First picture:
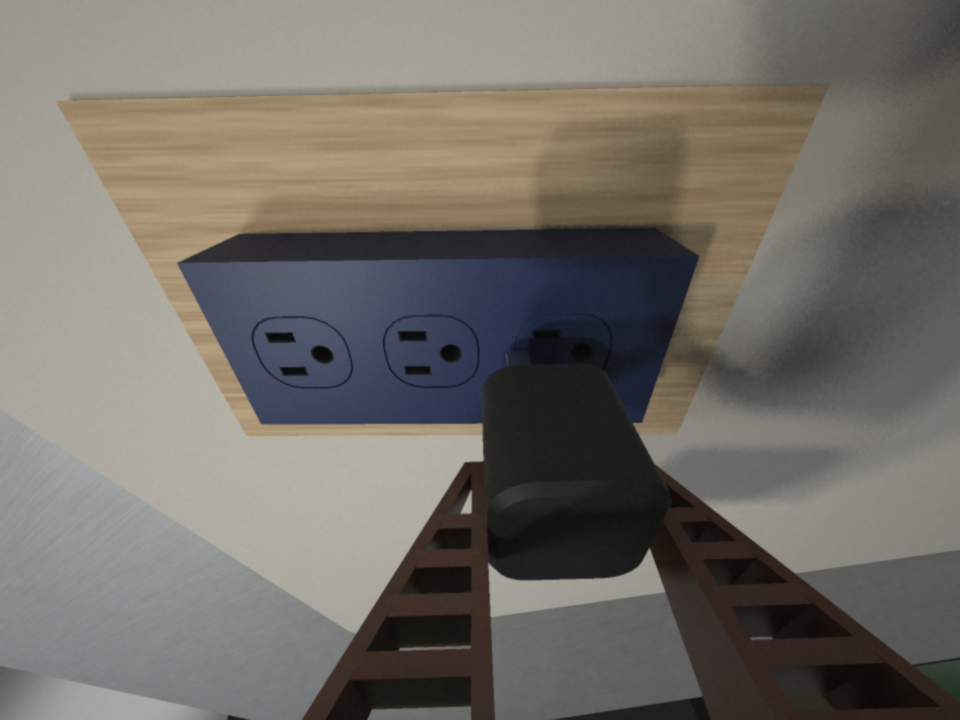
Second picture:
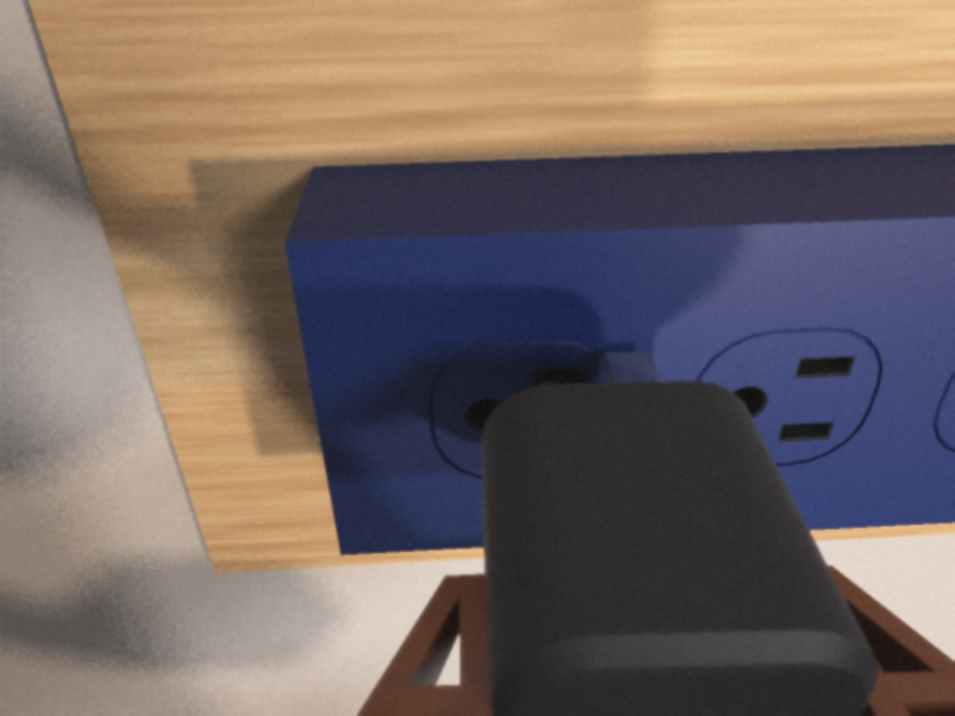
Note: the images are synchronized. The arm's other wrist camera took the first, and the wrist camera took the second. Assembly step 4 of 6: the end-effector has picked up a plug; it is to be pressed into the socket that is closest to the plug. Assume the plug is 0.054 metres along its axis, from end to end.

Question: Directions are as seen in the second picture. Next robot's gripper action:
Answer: Move the plug 9.9 mm to the left and 3.2 mm away from the viewer. Then guide it straight in.
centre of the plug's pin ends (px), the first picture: (532, 370)
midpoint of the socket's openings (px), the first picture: (562, 352)
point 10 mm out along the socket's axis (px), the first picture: (568, 372)
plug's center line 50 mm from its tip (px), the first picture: (569, 522)
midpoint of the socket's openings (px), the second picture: (525, 414)
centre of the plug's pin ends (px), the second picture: (587, 391)
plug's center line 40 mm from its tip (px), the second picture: (643, 623)
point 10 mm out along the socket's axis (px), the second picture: (533, 458)
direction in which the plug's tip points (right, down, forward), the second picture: [-0.02, -0.57, 0.82]
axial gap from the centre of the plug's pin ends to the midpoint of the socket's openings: 1.8 mm
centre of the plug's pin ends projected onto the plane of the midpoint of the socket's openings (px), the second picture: (585, 384)
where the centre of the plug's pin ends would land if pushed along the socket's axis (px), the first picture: (531, 366)
